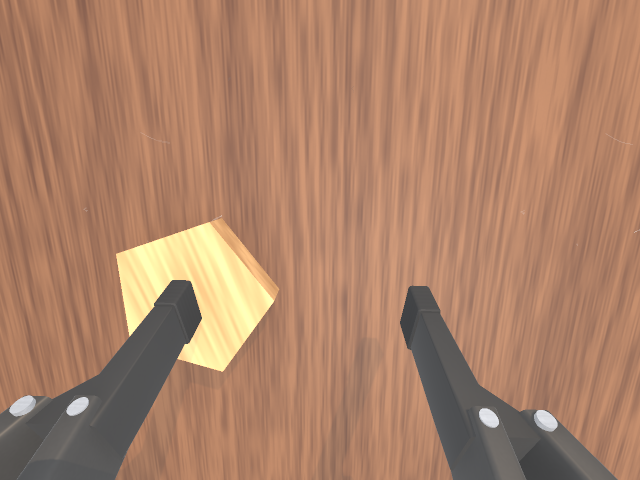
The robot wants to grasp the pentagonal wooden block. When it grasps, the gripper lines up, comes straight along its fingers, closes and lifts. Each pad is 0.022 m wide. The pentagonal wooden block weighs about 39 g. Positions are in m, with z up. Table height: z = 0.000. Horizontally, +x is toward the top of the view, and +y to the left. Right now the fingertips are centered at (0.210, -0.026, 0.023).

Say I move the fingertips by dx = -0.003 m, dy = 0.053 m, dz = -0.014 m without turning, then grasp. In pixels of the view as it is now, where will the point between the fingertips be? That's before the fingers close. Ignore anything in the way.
(201, 297)

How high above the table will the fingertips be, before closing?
0.009 m

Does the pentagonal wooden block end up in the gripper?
Yes

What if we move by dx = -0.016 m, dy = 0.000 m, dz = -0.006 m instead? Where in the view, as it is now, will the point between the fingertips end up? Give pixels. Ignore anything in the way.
(301, 327)

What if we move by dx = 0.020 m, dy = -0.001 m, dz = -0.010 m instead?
(303, 256)

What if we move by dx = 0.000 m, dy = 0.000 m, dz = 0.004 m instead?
(299, 307)
